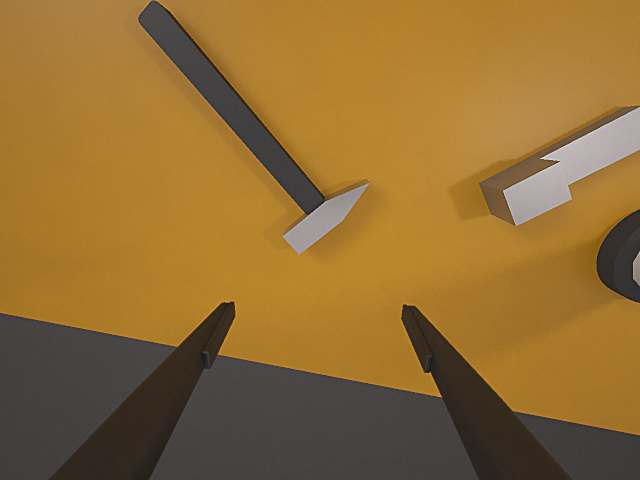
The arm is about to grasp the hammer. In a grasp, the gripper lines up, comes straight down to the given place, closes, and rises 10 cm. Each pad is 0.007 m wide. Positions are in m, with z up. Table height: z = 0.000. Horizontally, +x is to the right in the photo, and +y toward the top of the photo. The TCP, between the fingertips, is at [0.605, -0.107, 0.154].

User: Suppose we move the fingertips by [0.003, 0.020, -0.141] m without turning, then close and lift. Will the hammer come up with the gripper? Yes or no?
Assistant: No

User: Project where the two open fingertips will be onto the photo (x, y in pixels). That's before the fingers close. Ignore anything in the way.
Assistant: [284, 189] and [362, 191]

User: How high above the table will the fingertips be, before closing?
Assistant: 0.013 m

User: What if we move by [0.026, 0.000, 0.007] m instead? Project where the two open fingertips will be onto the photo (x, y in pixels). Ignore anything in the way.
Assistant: [302, 320] and [480, 323]

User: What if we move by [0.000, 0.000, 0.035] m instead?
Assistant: [199, 381] and [434, 385]

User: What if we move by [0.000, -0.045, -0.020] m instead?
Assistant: [255, 364] and [382, 366]

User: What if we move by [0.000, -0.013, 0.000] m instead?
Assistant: [238, 336] and [398, 339]

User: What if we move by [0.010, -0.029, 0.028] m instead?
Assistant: [251, 432] and [445, 435]

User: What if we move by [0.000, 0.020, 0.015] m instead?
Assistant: [216, 280] and [419, 284]

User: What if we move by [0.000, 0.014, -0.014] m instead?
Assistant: [241, 259] and [396, 262]
